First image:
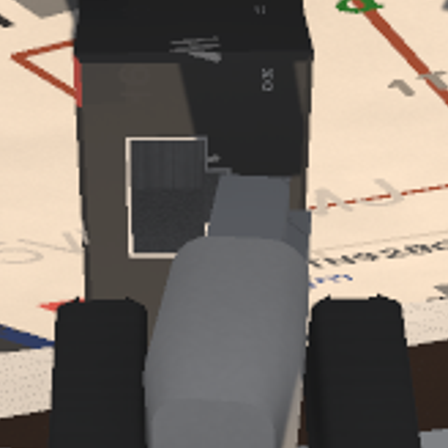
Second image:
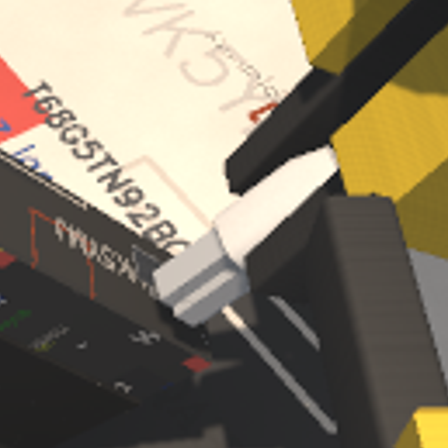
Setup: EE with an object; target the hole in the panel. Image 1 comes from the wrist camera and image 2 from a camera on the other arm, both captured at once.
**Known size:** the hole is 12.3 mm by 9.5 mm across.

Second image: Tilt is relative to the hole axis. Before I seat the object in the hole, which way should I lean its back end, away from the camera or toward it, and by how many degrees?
Toward the camera, by 5 degrees.

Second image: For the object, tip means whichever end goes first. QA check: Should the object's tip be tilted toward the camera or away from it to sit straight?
The tip should be tilted 5° away from the camera.

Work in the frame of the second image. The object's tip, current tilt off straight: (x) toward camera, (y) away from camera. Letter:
x

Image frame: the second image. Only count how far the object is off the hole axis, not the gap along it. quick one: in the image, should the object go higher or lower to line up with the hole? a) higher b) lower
a

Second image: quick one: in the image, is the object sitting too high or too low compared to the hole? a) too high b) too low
b

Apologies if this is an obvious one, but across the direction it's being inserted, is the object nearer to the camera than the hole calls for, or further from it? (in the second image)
nearer

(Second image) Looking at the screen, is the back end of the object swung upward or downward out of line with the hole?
upward
